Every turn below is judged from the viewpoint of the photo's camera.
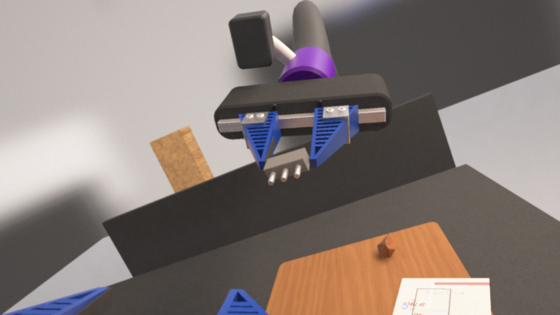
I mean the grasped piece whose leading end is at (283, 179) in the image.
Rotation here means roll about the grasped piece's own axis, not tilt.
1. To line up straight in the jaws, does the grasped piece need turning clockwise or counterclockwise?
clockwise

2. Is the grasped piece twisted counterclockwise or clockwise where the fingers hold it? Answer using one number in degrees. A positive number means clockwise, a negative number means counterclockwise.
-16
